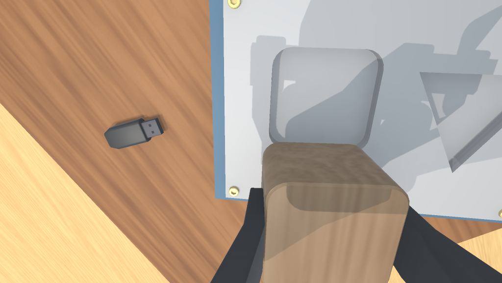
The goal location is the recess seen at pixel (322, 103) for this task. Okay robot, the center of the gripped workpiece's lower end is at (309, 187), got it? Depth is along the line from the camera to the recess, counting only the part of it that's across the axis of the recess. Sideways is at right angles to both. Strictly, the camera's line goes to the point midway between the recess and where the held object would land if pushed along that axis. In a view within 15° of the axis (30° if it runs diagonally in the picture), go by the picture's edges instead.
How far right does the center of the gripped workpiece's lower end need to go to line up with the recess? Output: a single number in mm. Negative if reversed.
20.1
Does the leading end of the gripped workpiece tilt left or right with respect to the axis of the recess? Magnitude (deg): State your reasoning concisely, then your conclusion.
Leading end at (309, 187)
30 mm back along its center line: (322, 222)
If it were straight, that would be at (316, 223)
The difference has a component of 6.4 px right
At about 2.28 px/mm, that's 6.4 / 2.28 = 2.8 mm
Its back end leans asin(2.8 / 30) = 5° that way, so its leading end points left
Answer: 5° left
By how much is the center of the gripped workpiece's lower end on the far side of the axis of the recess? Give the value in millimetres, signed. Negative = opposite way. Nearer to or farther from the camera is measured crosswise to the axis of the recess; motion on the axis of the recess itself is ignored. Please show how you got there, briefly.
Leading end at (309, 187), recess at (322, 103)
Gap along the axis ≈ 13.4 mm
Pushed straight in, it lands at (307, 176)
Its miss has a component of 65.2 px away from the camera
Scale that way ≈ 1.64 px/mm
Offset = 65.2 / 1.64 = 39.8 mm
Answer: 39.8
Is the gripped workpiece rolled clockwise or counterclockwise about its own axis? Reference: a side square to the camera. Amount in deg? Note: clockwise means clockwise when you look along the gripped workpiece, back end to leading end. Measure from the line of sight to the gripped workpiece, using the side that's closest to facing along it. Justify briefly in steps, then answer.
Across its leading end, its midline runs from (262, 186) to (356, 189)
Square to the camera, that would run from (265, 202) to (355, 172)
So it's rolled about 24° clockwise
Answer: 24° clockwise
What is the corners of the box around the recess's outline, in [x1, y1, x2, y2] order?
[267, 46, 387, 154]
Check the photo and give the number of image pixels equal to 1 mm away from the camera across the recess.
1.8
